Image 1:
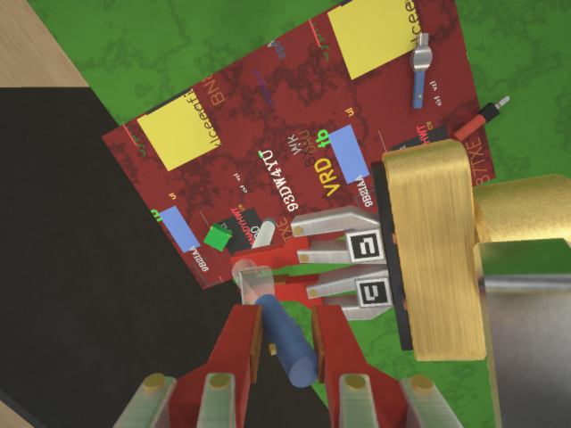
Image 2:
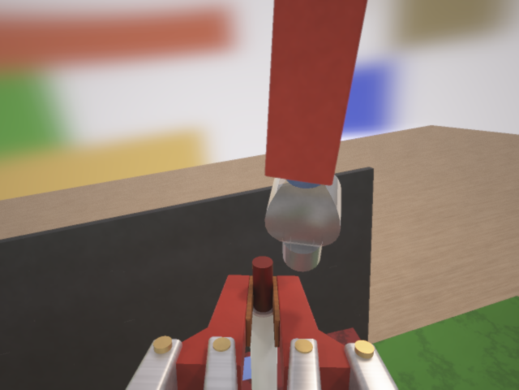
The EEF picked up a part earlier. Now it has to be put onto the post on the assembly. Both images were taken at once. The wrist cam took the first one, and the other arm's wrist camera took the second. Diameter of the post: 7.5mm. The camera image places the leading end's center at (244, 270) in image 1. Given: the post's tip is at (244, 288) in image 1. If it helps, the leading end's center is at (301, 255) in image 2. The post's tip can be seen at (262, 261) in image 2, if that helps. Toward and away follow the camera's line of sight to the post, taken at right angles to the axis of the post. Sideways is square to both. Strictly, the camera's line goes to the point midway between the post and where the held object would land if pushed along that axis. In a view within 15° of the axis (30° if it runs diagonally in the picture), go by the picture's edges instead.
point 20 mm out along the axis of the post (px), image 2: (261, 211)
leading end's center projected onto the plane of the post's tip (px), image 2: (300, 270)
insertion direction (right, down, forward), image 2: [0.02, 0.93, 0.38]
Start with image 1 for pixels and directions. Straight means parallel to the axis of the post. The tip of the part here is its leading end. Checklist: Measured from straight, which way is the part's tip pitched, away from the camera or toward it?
The tip is pitched 12.5° away from the camera.
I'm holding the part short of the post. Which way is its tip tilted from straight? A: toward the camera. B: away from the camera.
B
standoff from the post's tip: 6.0 mm
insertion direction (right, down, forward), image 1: [0.09, -0.30, 0.95]
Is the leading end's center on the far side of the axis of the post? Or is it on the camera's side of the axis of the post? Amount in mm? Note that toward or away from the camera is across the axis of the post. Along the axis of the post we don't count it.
camera's side, 13.7 mm
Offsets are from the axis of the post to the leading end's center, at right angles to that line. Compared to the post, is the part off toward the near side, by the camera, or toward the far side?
Toward the near side, 13.7 mm.
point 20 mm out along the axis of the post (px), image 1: (236, 310)
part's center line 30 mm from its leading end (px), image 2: (304, 193)
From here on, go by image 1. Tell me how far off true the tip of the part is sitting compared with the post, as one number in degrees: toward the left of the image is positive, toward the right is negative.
22.0°
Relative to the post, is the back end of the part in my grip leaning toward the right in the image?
Yes
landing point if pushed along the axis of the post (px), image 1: (246, 264)
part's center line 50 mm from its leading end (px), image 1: (277, 323)
